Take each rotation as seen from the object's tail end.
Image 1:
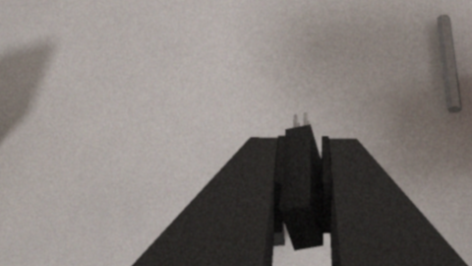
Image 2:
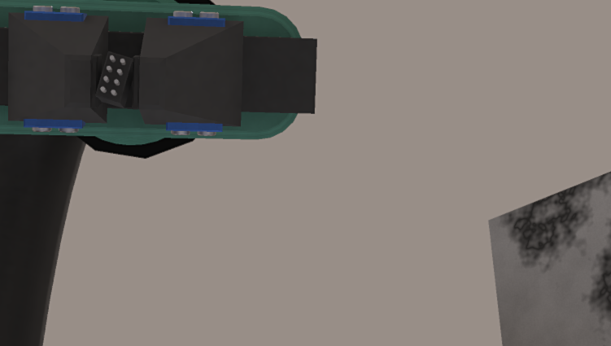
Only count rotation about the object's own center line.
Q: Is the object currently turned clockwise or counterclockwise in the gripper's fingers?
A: counterclockwise
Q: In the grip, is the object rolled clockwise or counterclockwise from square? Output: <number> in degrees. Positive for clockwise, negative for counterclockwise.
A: -15.0
